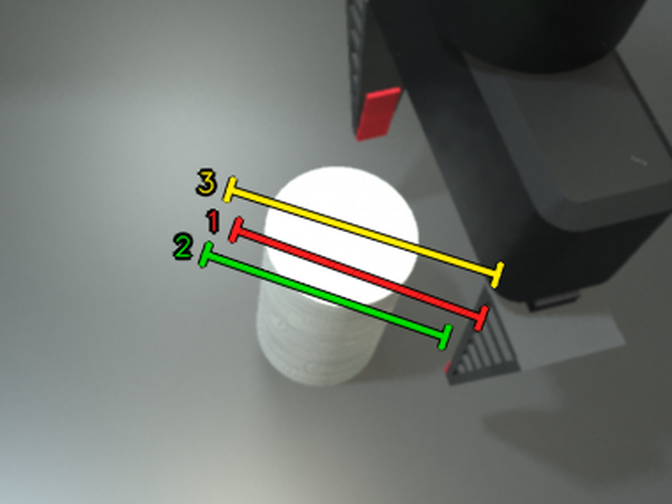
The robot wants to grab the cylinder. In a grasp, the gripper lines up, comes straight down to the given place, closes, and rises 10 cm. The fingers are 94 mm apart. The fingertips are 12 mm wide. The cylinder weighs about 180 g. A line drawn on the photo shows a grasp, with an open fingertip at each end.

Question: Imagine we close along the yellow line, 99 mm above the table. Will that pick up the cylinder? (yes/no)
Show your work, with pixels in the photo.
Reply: Open fingertips: (229, 189) and (497, 274)
Way in: clear.
Between the pads: nothing. They close 5 mm short of it.
Answer: no
